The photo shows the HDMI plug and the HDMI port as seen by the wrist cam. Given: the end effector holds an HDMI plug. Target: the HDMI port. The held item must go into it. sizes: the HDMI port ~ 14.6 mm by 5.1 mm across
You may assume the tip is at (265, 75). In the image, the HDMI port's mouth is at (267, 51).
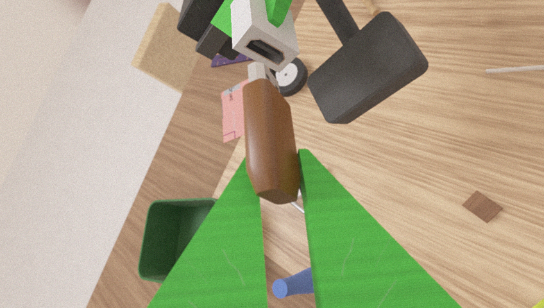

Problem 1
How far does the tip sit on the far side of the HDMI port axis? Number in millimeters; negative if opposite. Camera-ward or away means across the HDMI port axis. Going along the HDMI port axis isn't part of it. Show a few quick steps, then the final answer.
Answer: Tip at (265, 75), HDMI port at (267, 51)
Gap along the axis ≈ 12.9 mm
Pushed straight in, it lands at (261, 46)
Its miss has a component of 4.9 px closer to the camera
Scale that way ≈ 2.31 px/mm
Offset = 4.9 / 2.31 = 2.1 mm
=> -2.1

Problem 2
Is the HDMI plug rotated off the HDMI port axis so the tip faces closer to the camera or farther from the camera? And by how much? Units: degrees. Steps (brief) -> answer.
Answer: If it were straight, the HDMI plug would be seen about 47° from end-on
It's seen about 47° from end-on
Its rear end leans 47 - 47 = 0°
=> 0°

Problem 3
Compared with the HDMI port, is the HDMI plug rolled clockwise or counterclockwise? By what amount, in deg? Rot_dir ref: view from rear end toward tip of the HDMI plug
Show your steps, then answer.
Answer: Across its tip, its midline runs from (259, 77) to (271, 72)
Matched to the HDMI port, that would run from (261, 79) to (269, 70)
So it's rolled about 23° clockwise
=> clockwise, 23°
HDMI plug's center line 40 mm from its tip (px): (277, 194)
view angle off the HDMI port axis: 42°
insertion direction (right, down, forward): [-0.10, -0.88, 0.46]
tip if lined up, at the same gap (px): (270, 79)
